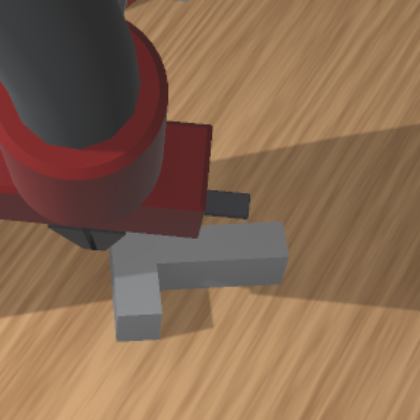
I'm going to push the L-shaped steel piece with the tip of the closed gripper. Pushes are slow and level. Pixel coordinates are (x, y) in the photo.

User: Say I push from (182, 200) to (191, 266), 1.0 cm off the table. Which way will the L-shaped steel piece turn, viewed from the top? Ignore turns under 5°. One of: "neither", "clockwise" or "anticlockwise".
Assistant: clockwise
